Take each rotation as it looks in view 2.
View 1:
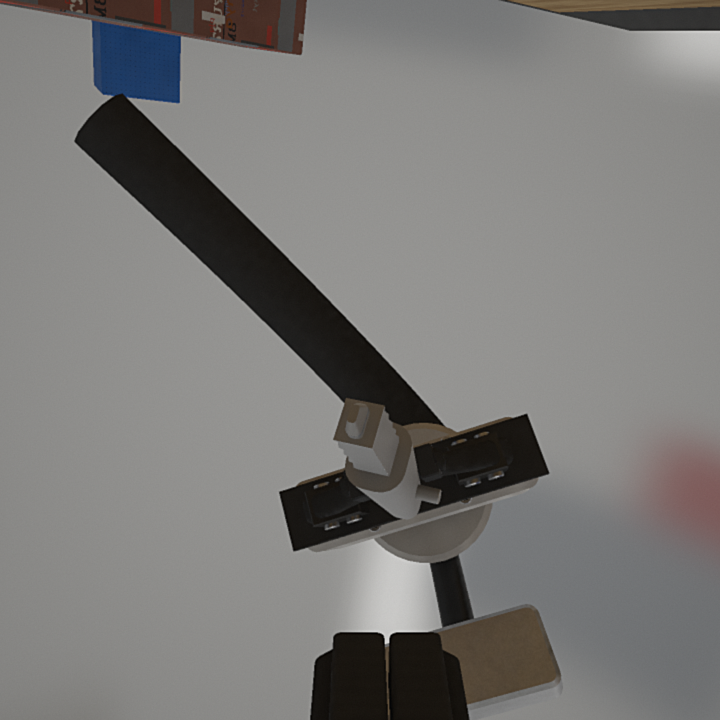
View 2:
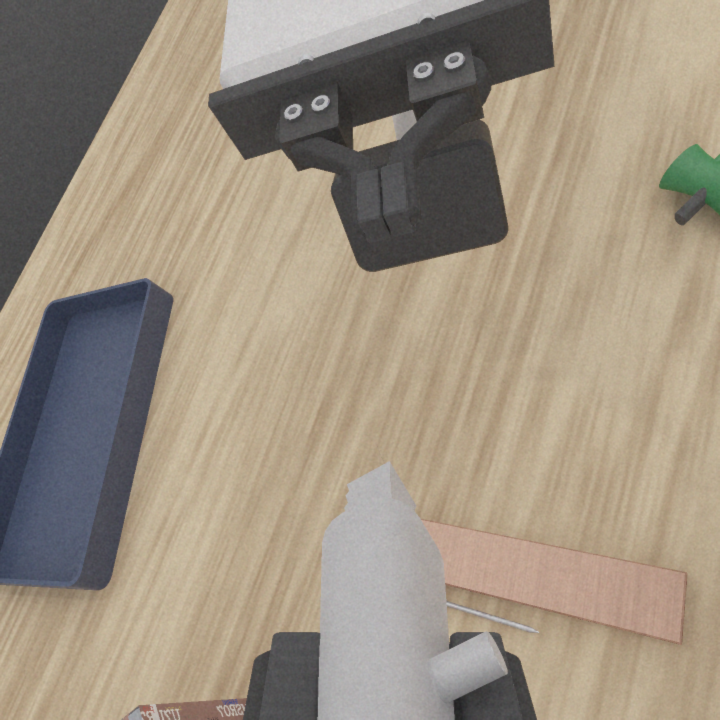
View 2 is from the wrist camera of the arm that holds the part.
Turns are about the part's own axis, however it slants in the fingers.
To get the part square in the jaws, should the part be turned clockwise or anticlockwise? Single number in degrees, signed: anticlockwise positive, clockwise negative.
-30
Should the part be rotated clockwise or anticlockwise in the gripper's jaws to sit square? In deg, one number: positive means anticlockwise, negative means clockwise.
-30
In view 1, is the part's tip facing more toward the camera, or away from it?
Toward
